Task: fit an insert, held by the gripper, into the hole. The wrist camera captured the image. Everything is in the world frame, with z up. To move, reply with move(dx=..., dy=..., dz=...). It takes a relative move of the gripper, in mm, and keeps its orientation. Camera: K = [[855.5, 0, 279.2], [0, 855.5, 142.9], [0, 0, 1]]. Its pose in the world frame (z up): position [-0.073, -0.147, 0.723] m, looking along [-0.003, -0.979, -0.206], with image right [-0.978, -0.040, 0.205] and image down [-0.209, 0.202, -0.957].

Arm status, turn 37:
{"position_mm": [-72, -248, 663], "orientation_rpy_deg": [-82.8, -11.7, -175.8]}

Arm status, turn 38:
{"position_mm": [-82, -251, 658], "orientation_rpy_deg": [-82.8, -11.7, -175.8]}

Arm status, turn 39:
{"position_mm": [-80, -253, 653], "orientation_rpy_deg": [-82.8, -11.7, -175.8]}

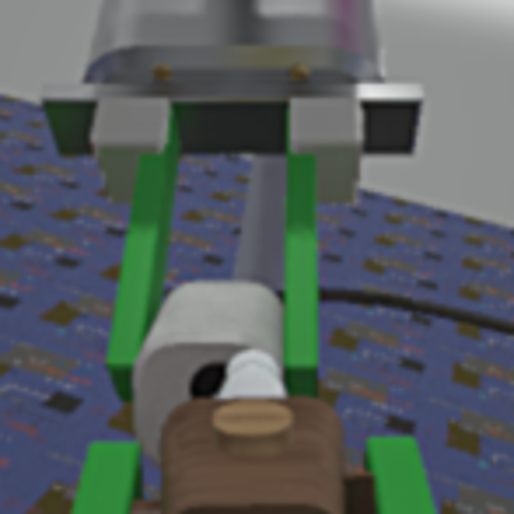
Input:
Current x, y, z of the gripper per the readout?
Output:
[-80, -253, 653]
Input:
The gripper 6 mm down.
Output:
move(dx=0, dy=0, dz=-6)
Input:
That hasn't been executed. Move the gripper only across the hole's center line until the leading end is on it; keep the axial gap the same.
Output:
move(dx=5, dy=1, dz=-7)
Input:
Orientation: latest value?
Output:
[-82.8, -11.7, -175.8]
